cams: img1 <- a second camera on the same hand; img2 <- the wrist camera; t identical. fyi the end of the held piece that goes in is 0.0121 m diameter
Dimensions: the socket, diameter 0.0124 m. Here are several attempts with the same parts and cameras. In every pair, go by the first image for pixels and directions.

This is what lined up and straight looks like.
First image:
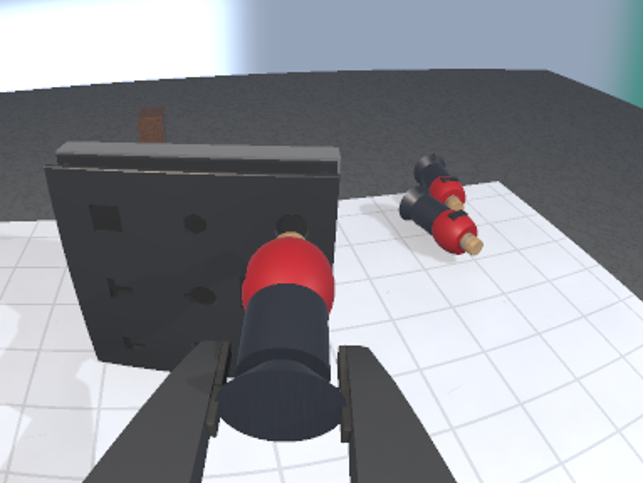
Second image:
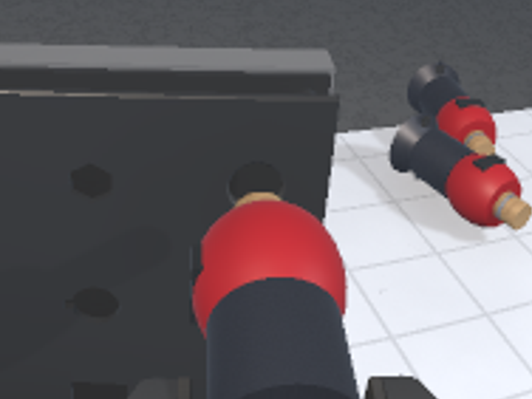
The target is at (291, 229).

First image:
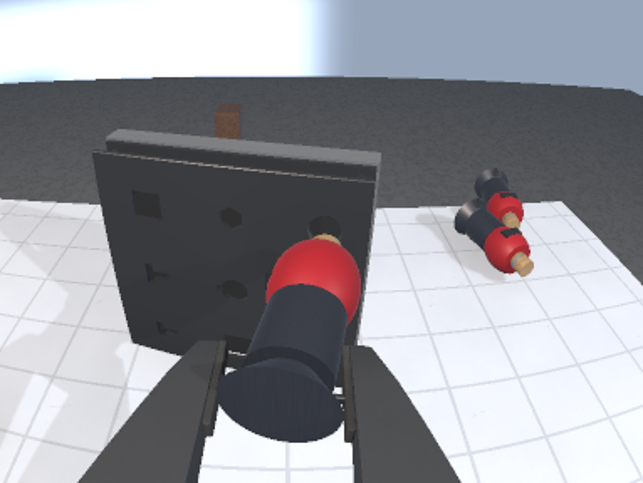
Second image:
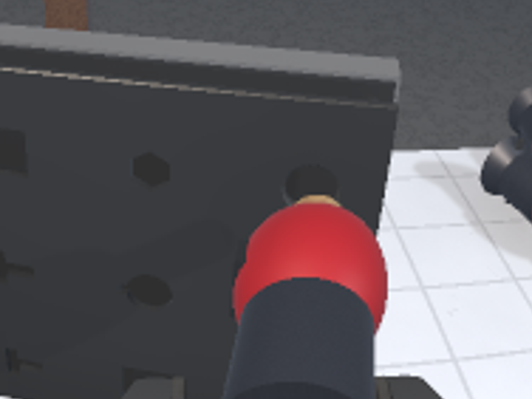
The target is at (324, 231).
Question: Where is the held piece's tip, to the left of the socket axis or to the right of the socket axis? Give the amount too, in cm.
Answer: Right, 0.19 cm
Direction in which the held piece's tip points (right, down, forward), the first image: [0.25, -0.35, 0.90]

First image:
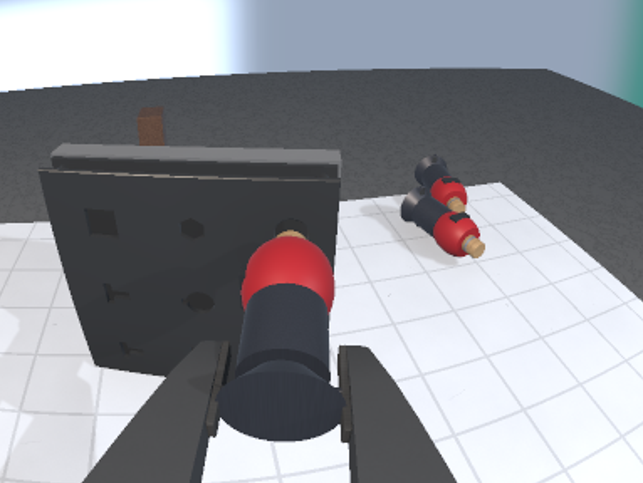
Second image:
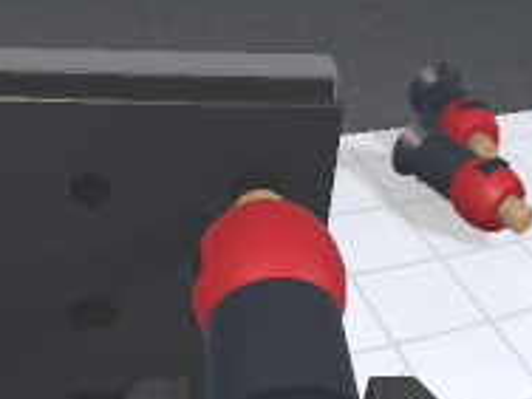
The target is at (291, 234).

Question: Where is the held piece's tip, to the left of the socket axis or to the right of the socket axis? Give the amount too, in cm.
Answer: Left, 0.01 cm
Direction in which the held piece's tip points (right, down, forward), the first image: [0.07, -0.37, 0.93]

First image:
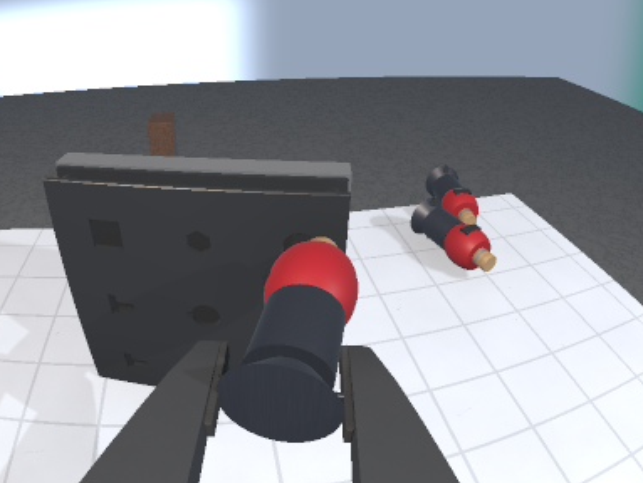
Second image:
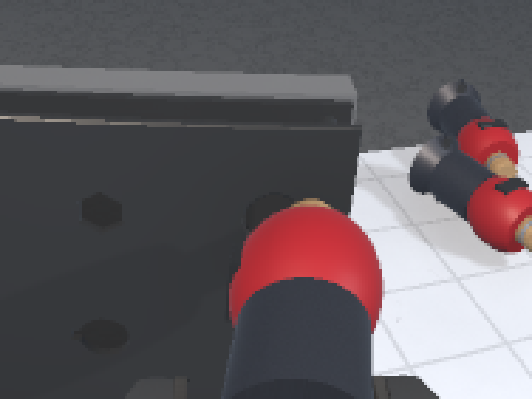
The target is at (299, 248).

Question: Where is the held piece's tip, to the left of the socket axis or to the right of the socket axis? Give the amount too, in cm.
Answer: Right, 0.82 cm
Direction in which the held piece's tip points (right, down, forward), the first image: [0.23, -0.32, 0.92]

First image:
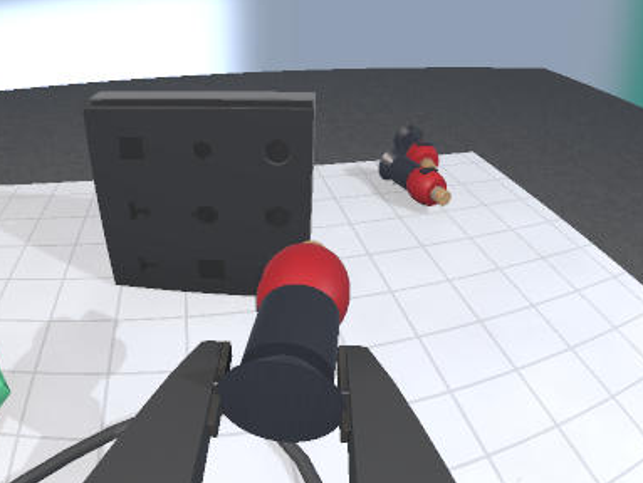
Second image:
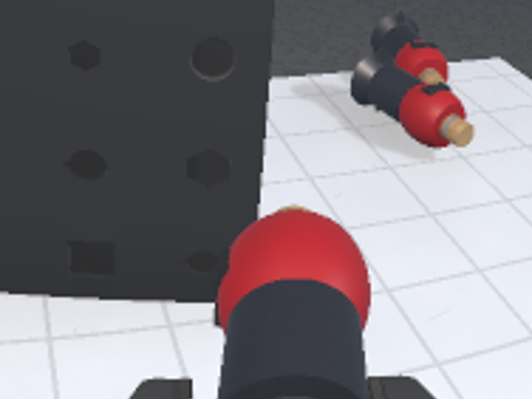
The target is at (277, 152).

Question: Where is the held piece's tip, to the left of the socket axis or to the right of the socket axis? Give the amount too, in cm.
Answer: Right, 1.65 cm
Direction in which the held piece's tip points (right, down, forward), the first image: [0.18, -0.29, 0.94]
